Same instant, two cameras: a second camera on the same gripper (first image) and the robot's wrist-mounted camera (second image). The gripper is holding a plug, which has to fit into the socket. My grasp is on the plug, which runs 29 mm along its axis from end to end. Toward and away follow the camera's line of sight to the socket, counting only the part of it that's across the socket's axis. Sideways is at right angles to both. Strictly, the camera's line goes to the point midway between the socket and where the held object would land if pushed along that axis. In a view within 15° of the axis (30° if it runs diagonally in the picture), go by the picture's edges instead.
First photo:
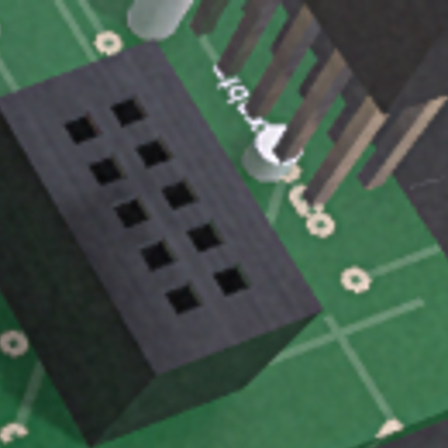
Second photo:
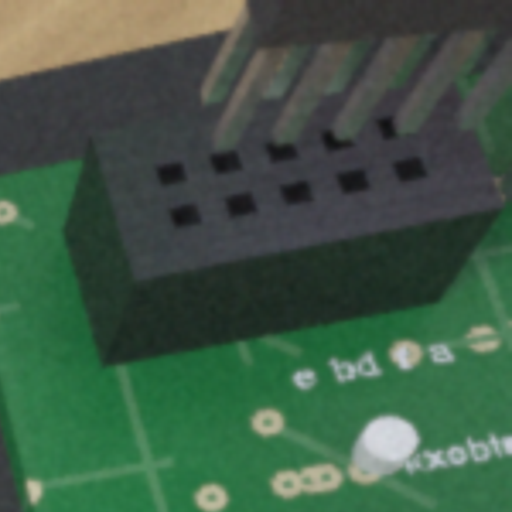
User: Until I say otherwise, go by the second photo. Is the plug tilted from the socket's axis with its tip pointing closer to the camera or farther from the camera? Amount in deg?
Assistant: 4° closer
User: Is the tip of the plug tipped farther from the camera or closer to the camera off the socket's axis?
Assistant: closer
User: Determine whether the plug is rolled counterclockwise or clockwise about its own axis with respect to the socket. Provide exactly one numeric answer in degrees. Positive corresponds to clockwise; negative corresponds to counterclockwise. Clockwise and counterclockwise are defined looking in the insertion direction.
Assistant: 4
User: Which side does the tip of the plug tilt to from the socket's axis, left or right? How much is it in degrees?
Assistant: 5° left
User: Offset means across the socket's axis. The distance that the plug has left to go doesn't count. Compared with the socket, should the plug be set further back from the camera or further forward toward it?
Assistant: Further back
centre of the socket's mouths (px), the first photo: (155, 202)
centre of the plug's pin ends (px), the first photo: (282, 103)
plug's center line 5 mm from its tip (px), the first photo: (323, 36)
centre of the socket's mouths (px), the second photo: (290, 169)
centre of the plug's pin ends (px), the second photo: (336, 108)
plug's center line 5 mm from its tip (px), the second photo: (377, 42)
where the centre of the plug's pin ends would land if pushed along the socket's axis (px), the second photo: (286, 211)
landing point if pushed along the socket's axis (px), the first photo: (206, 199)
